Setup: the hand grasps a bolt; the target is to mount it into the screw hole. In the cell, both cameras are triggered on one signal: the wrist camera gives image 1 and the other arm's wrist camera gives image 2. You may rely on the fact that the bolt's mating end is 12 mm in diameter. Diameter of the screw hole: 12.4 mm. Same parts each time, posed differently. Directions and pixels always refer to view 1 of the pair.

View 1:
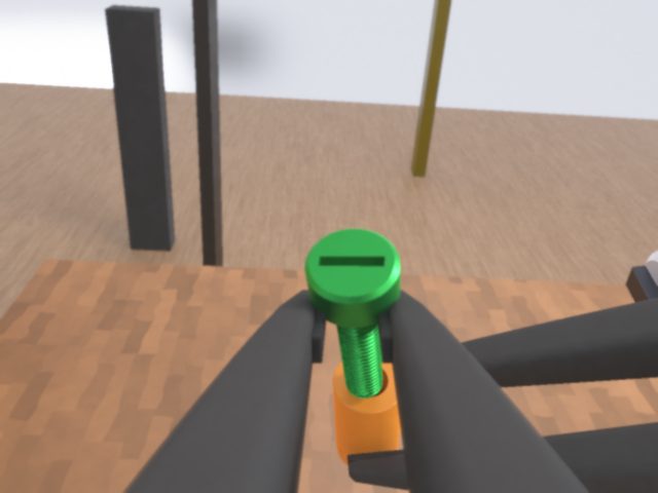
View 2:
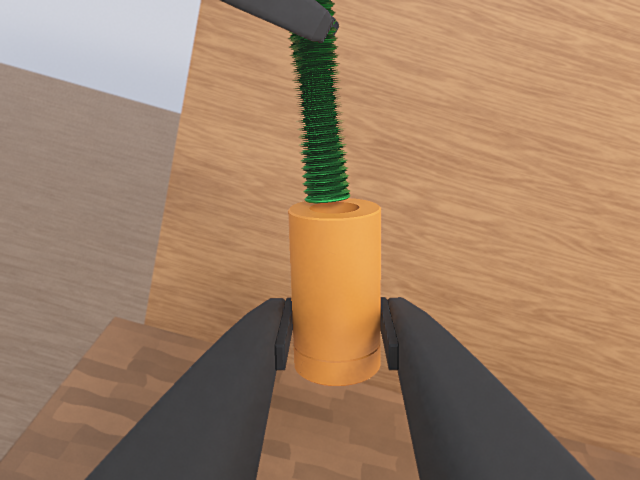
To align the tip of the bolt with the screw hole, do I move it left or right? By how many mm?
1.5 mm right
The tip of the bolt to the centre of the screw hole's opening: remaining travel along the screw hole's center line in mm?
1.7 mm

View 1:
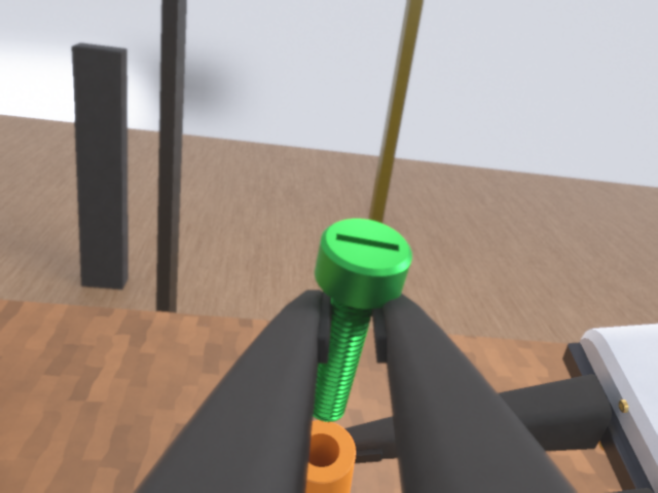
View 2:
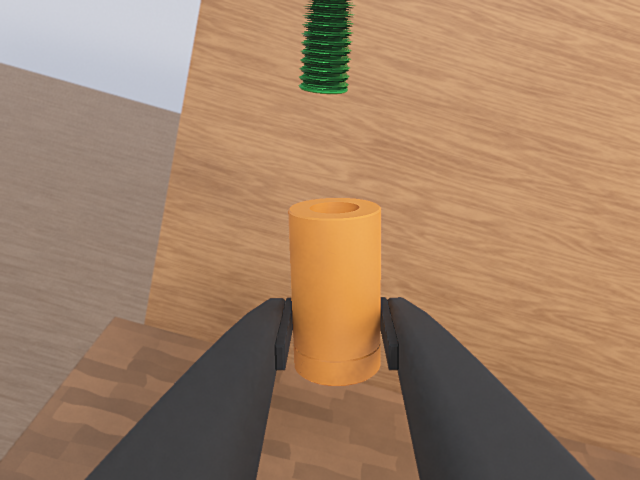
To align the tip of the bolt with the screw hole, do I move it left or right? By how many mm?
0.5 mm left
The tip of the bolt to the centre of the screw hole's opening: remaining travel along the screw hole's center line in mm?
28.4 mm

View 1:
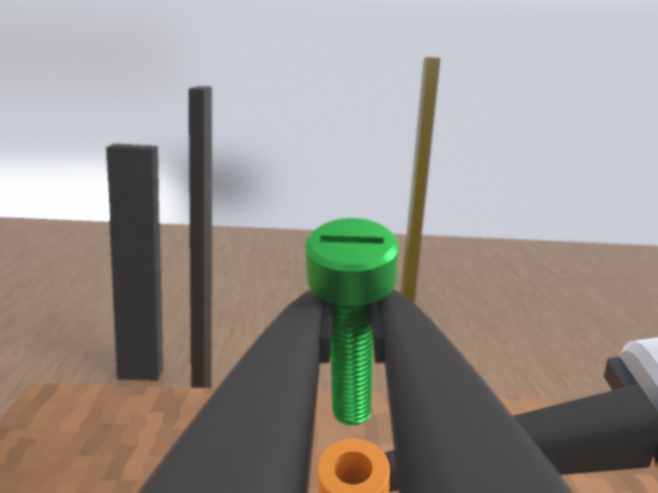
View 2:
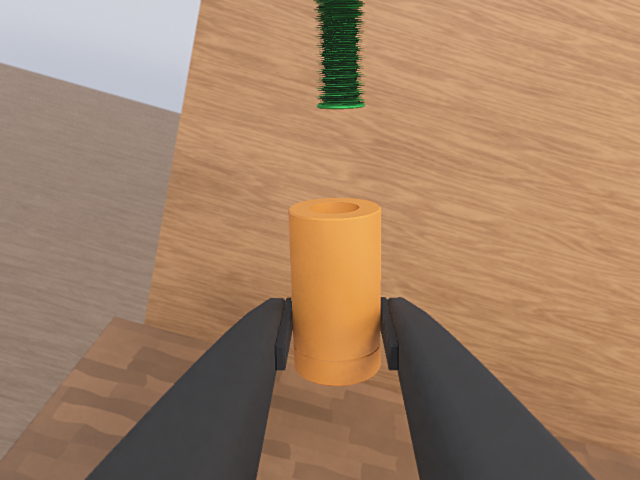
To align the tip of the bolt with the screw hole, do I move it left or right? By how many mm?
0.1 mm right
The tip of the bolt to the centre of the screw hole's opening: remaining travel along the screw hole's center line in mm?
24.3 mm

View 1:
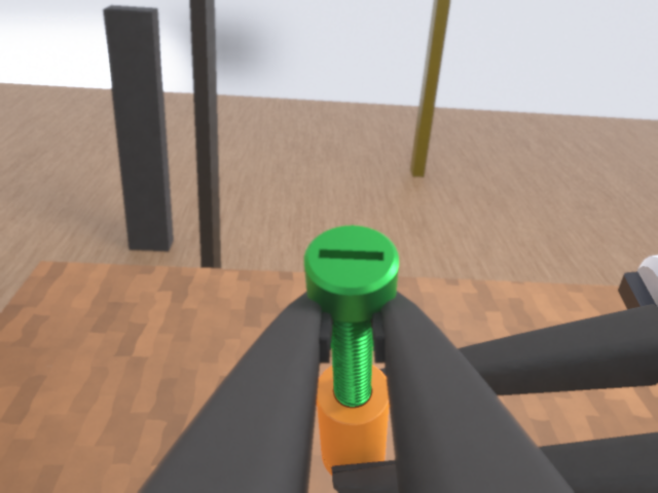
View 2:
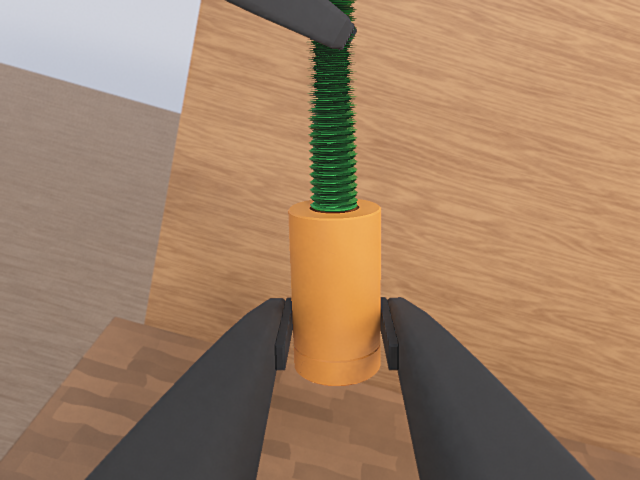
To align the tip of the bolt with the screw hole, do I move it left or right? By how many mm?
0.1 mm right
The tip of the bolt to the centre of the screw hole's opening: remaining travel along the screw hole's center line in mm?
0.2 mm
